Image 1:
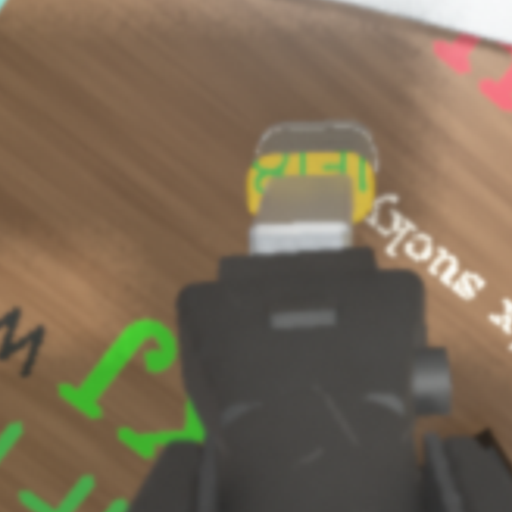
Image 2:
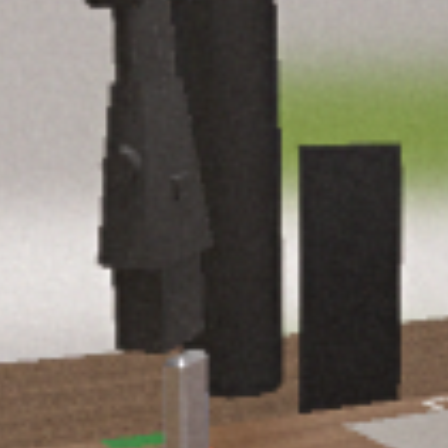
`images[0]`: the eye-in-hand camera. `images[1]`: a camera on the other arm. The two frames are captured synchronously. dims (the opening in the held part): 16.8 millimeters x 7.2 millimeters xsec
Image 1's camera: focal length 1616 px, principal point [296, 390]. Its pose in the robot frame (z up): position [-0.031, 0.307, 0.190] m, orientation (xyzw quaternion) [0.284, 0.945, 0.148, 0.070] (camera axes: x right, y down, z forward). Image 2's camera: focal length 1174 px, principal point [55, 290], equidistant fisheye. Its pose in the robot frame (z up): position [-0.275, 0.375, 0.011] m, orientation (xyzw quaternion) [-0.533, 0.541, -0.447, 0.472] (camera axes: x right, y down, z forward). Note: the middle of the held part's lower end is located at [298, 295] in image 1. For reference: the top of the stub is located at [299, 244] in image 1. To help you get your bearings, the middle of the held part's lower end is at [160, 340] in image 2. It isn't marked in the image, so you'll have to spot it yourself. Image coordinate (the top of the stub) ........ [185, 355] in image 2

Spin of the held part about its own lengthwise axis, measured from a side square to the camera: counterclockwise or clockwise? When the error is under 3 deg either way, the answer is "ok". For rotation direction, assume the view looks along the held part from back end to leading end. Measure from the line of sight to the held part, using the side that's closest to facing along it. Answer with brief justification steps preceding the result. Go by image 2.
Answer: Across its leading end, its midline runs from [136, 338] to [186, 342]
Square to the camera, that would run from [132, 341] to [188, 338]
So it's rolled about 27° clockwise
Final answer: clockwise
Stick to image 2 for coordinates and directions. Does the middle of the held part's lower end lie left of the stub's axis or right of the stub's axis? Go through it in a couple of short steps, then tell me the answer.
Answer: Leading end at [160, 340], stub at [185, 355]
Gap along the axis ≈ 3.3 mm
Pushed straight on, it lands at [161, 353]
Its miss has a component of 24.6 px left
Scale that way ≈ 3.97 px/mm
Offset = 24.6 / 3.97 = 6.2 mm
Final answer: left
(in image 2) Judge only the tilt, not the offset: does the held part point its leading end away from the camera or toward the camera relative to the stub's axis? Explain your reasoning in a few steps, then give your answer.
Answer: If it were straight, the held part would be seen about 78° from end-on
It's seen about 75° from end-on
Its back end leans 78 - 75 = 3° toward the camera, so its leading end points away from the camera
Final answer: away
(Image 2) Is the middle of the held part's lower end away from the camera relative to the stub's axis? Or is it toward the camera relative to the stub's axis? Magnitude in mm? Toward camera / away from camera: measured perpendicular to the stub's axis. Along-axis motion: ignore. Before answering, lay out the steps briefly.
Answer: Image 2: leading end at [160, 340], stub at [185, 355]
Image 1: leading end at [298, 295], stub at [299, 244]
Let g be the gap along the axis, d the offset away from image 2's camera, and s the offset to the right in image 2
s ≈ -6.2 mm
In image 2 it looks 3.9 mm out along the axis: 0.98 g + 0.21 d = 3.9
In image 1 it looks 1.3 mm across the axis (right is positive): -0.77 d - 0.64 s = 1.3
Solving: g = 3.2 mm, d = 3.5 mm
Final answer: away, 3.5 mm
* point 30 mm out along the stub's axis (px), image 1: [289, 296]
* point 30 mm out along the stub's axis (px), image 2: [183, 236]
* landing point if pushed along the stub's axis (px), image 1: [299, 289]
